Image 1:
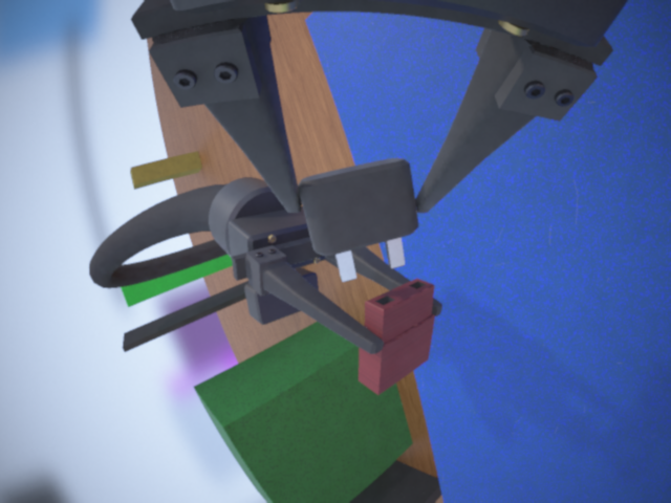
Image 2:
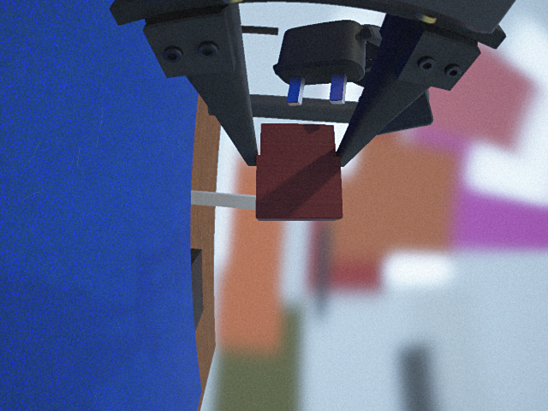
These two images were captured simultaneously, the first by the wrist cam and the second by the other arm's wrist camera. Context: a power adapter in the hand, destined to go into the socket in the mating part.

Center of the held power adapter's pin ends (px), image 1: (373, 272)
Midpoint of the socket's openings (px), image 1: (402, 292)
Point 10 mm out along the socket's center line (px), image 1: (403, 271)
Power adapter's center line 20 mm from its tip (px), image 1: (365, 229)
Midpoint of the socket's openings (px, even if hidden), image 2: (296, 127)
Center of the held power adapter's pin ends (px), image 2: (314, 103)
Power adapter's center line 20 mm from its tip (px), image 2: (319, 68)
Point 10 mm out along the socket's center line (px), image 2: (296, 110)
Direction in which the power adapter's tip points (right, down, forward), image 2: [-0.17, 0.99, -0.01]
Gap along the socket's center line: 8.3 mm
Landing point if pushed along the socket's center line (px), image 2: (315, 118)
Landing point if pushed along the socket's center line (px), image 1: (372, 289)

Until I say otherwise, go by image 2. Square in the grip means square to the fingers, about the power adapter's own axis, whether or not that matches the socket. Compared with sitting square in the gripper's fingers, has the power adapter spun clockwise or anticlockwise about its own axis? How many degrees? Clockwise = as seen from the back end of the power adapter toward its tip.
9° anticlockwise

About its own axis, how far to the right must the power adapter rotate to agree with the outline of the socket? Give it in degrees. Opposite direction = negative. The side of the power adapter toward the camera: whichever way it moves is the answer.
30

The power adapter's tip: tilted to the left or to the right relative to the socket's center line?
Left

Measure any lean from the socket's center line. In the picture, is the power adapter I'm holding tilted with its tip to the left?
Yes

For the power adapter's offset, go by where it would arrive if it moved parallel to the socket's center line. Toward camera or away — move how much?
9.7 mm away from the camera.

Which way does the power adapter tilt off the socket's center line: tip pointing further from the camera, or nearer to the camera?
Further

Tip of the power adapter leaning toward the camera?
No
